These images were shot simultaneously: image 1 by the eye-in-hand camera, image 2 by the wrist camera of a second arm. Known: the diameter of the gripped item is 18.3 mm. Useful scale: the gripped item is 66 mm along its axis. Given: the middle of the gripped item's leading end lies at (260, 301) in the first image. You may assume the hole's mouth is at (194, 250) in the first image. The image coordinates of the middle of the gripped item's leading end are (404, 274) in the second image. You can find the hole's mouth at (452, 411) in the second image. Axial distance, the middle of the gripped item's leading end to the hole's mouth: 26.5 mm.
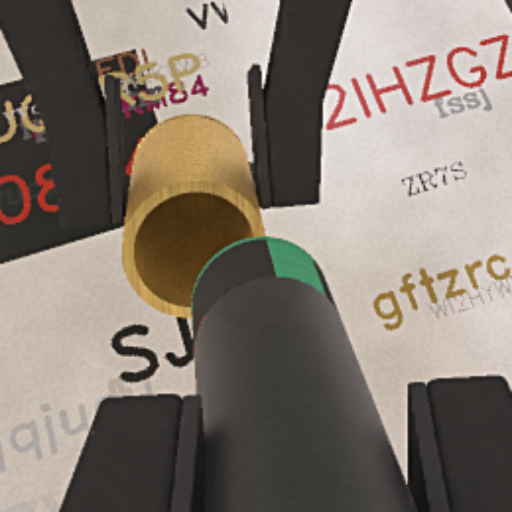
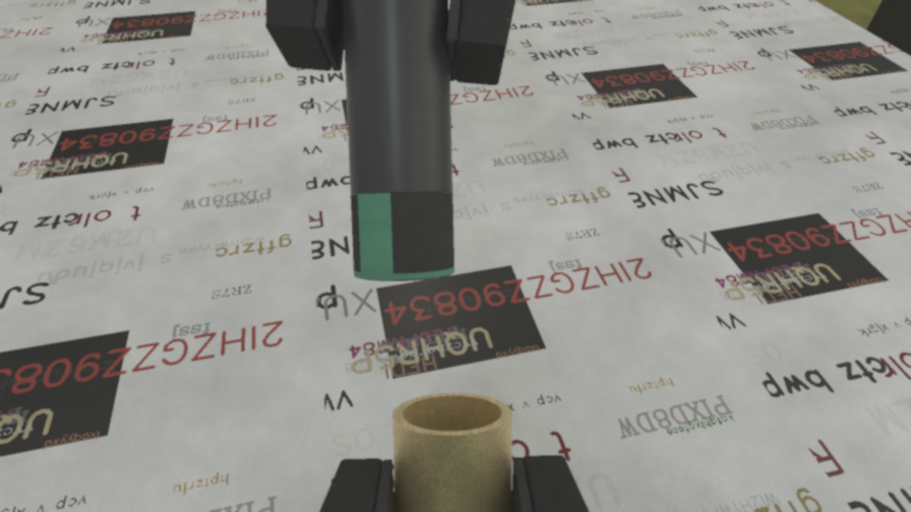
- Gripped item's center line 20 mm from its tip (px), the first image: (275, 368)
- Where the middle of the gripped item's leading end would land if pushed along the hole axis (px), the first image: (247, 233)
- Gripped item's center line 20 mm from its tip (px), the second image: (401, 164)
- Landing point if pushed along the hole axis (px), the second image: (407, 416)
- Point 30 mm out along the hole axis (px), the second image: (449, 254)
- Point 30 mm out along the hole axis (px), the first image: (199, 333)
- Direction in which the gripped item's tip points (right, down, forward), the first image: [-0.17, -0.13, 0.98]

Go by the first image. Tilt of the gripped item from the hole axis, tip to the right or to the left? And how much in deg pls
Left, 0.6°

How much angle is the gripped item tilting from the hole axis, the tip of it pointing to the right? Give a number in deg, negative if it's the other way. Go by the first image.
-0.6

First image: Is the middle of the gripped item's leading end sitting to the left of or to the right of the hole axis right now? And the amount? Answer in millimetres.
Right, 8.4 mm

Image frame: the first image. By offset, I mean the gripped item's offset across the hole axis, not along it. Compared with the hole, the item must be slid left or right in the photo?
Left

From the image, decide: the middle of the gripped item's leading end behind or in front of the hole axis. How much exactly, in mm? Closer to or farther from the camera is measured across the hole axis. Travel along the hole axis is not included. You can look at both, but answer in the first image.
In front, 1.5 mm

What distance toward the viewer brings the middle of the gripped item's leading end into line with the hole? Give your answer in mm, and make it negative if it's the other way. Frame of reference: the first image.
-1.5
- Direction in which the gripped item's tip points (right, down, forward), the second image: [0.02, 0.99, 0.10]

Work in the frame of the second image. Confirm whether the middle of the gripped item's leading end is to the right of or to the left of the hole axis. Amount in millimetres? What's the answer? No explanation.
Left, 8.4 mm
